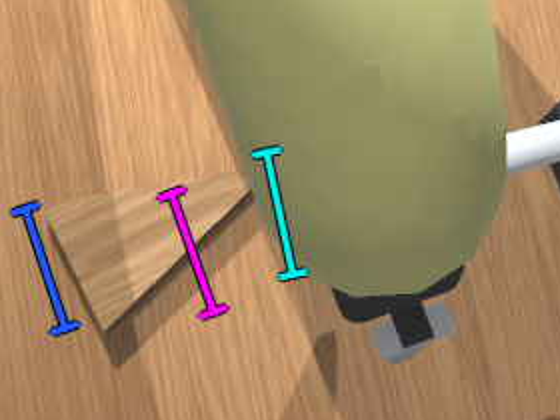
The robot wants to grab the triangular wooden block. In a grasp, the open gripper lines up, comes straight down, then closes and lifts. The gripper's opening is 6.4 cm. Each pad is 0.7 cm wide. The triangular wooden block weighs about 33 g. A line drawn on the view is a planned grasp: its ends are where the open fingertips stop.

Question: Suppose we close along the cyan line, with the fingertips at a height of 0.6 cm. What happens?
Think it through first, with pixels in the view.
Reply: Open fingertips: (266, 152) and (292, 274)
Way in: clear.
The fingers overlap it by 0.8 cm from their tips.
Width at the pads: 0.4 cm
Once gripped, the pads press on it about 20° from head-on.
Weight: about 33 g
Center of mass: (143, 235), 7.1 cm horizontally from the middle of where it's gripped
The pads can hold that.
Answer: It's held firmly, and lifts cleanly.
